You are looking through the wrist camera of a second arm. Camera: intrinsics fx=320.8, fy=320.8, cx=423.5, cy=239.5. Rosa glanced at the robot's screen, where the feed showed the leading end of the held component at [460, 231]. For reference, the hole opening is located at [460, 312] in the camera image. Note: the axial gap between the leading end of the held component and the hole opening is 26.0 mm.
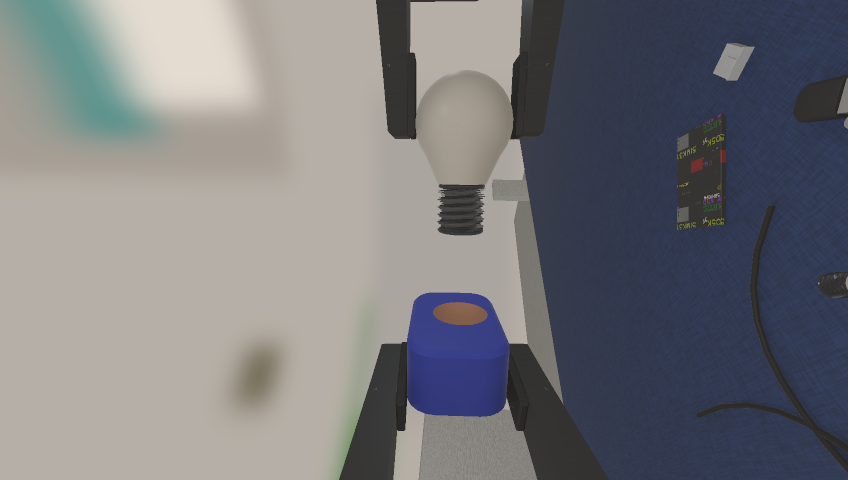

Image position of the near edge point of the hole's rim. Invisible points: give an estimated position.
[459, 325]

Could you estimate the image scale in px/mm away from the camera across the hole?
1.2

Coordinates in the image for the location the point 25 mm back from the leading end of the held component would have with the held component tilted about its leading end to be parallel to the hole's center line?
[462, 160]

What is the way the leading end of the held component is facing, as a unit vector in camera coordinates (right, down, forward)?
[-0.01, 0.98, 0.20]

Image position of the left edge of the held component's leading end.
[439, 231]

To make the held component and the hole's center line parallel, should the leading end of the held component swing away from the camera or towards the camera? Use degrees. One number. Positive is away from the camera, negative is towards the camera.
0

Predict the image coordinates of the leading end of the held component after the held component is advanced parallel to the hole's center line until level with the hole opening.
[458, 299]

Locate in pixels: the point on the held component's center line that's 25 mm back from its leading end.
[462, 160]

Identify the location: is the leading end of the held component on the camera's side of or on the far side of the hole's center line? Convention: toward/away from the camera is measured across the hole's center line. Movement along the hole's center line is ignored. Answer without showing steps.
Far side

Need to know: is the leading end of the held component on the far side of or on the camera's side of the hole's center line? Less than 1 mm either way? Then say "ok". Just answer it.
Far side

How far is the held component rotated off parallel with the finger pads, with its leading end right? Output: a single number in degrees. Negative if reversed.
0
